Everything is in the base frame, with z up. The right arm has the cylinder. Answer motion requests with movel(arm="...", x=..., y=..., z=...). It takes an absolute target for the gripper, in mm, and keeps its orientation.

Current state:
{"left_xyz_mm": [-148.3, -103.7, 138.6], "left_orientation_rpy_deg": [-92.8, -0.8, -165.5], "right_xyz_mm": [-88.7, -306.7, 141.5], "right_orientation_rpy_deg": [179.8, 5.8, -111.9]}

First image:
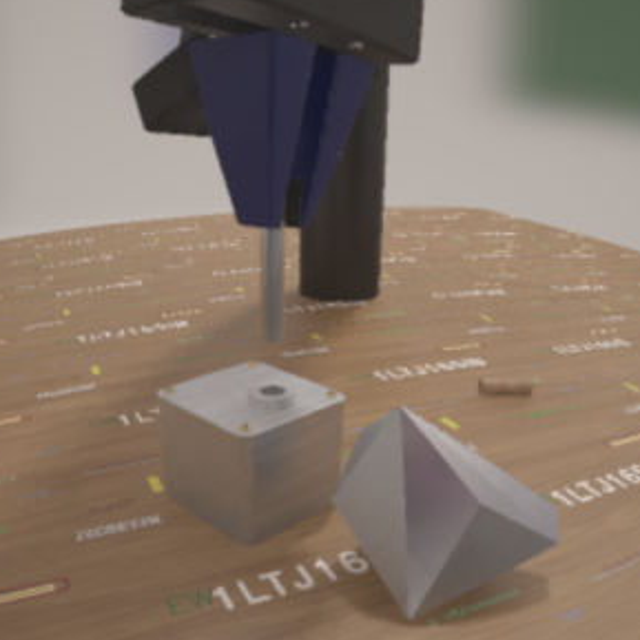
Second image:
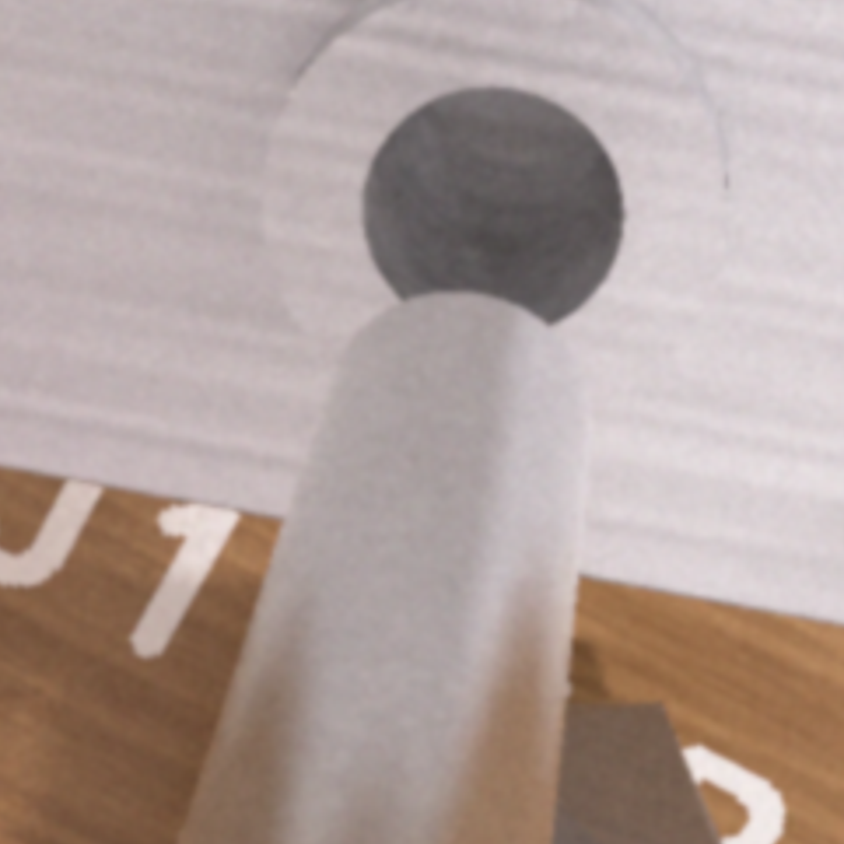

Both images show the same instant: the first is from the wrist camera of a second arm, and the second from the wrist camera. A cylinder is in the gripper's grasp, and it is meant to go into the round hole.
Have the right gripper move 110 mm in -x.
movel(arm="right", x=-198.7, y=-306.7, z=141.5)
